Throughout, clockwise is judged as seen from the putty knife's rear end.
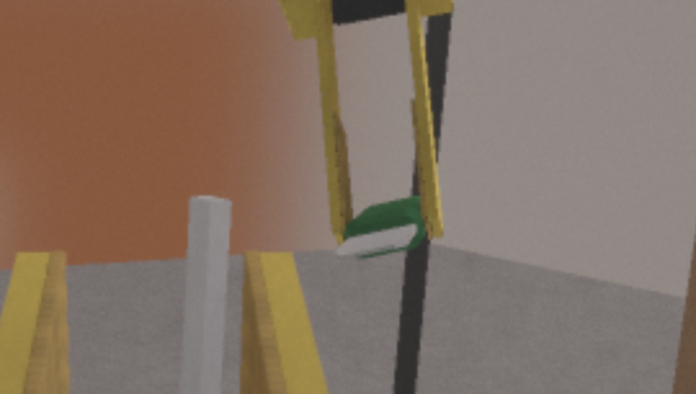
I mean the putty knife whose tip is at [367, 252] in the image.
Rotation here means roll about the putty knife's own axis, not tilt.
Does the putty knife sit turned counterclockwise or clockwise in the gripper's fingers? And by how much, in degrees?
4° clockwise
